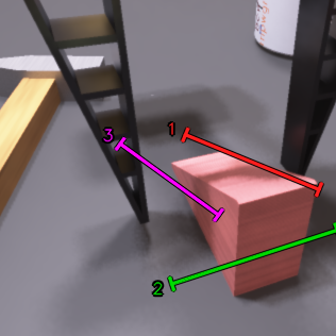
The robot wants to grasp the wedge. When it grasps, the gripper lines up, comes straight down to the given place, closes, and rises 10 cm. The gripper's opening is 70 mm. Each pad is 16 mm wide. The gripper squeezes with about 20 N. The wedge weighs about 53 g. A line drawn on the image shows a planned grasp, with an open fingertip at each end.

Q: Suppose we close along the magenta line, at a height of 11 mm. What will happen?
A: A finger hits the wedge on the way in.
